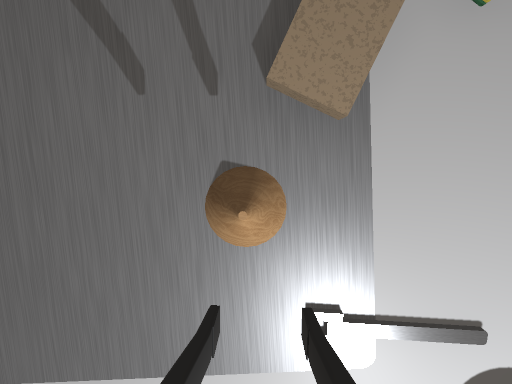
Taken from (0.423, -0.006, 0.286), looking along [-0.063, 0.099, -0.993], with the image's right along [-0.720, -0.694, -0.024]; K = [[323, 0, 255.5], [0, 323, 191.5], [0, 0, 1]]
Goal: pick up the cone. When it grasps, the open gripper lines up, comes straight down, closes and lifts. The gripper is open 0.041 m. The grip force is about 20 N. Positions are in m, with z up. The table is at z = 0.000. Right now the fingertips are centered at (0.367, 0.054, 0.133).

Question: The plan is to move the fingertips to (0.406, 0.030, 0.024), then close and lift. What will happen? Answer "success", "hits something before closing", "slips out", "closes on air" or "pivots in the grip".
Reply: slips out

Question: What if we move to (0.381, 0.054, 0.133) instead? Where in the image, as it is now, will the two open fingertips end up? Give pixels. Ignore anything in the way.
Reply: (199, 300) and (281, 302)

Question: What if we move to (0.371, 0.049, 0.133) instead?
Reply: (221, 306) and (303, 308)

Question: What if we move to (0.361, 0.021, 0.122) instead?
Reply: (274, 273) and (352, 275)

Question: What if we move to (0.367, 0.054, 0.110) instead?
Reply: (225, 299) and (296, 300)

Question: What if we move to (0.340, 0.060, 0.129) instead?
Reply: (251, 356) and (330, 359)

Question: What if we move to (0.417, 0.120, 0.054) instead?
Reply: (126, 280) and (180, 281)
